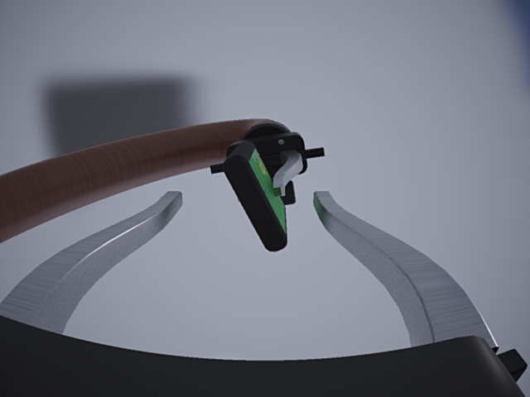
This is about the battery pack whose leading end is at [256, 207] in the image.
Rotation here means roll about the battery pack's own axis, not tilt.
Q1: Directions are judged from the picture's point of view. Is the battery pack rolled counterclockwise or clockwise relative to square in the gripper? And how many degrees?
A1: Counterclockwise, 16°

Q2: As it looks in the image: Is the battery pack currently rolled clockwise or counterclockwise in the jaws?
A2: Counterclockwise

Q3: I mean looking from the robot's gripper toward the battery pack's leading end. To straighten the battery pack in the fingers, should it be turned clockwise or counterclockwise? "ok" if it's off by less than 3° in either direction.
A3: Counterclockwise
